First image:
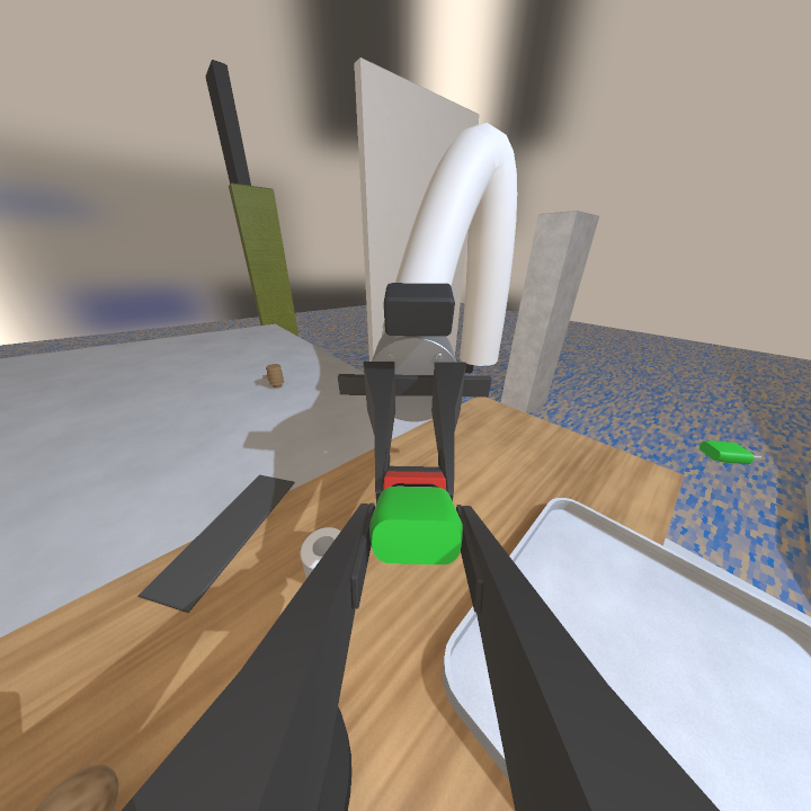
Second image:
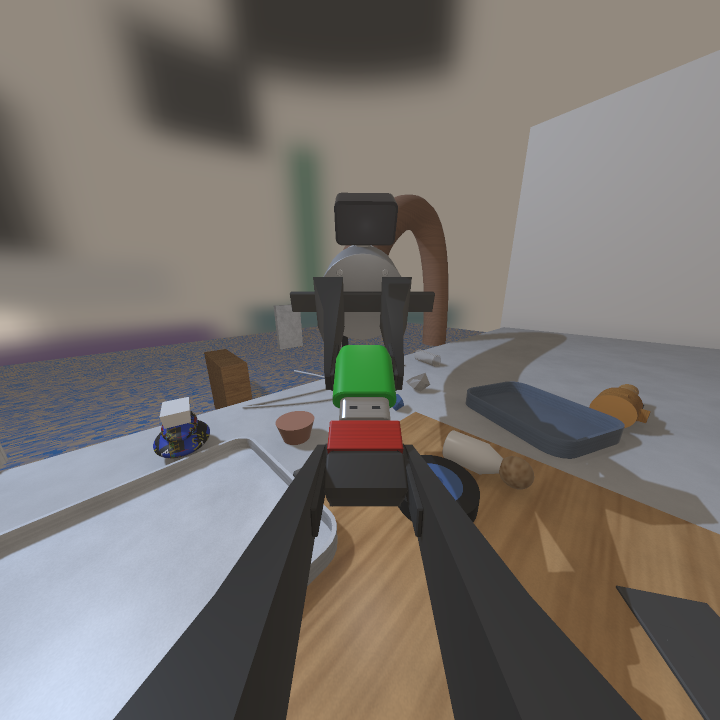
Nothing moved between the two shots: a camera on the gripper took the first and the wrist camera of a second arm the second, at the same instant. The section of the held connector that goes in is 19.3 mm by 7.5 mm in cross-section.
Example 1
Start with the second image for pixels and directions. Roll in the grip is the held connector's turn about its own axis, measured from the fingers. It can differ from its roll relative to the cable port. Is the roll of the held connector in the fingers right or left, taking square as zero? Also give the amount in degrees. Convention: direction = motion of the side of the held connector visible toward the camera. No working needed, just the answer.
0°
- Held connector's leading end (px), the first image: (414, 496)
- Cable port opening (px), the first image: (414, 494)
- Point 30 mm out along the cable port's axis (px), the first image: (415, 526)
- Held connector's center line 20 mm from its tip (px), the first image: (415, 516)
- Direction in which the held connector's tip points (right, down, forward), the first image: [0.02, 0.01, 1.00]
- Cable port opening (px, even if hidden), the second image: (364, 428)
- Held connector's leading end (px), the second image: (364, 423)
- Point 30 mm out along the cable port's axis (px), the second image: (363, 368)
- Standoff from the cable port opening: 2.4 mm
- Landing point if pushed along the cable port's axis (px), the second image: (364, 428)
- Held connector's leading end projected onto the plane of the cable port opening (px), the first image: (414, 494)
